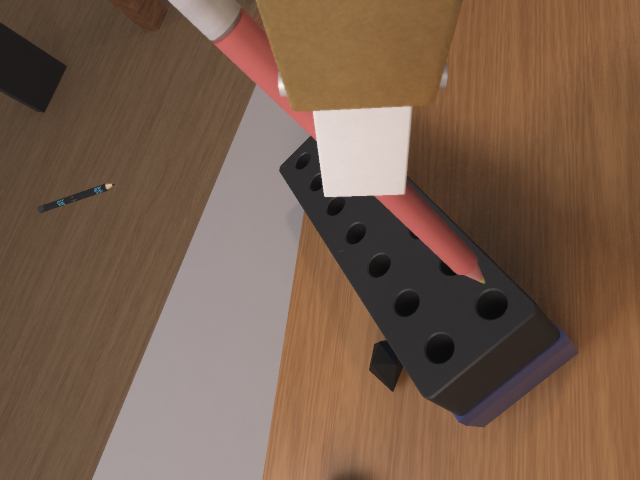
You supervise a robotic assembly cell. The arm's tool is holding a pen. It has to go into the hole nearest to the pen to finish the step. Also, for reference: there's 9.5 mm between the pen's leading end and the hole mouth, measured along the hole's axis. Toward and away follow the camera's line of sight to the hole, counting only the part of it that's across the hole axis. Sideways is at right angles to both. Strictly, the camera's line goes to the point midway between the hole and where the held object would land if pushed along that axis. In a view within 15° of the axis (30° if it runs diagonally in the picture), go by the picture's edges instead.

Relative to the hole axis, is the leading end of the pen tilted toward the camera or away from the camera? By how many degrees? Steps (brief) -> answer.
If it were straight, the pen would be seen about 32° from end-on
It's seen about 35° from end-on
Its rear end leans 35 - 32 = 3° away from the camera, so its leading end points toward the camera
So: toward, 3 degrees
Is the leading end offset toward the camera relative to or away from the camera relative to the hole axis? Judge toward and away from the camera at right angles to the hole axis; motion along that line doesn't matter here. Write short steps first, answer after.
Leading end at (484, 282), hole at (491, 304)
Gap along the axis ≈ 9.5 mm
Pushed straight in, it lands at (493, 292)
Its miss has a component of 7.0 px away from the camera
Scale that way ≈ 2.44 px/mm
Offset = 7.0 / 2.44 = 2.9 mm
So: away
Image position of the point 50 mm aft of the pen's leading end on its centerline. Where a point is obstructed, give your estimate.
(413, 211)
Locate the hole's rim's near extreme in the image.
(501, 314)
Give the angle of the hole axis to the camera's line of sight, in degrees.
30 degrees
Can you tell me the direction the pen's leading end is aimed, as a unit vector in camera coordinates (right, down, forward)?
[0.63, 0.48, 0.62]
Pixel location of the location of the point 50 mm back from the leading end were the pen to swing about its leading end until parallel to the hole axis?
(419, 215)
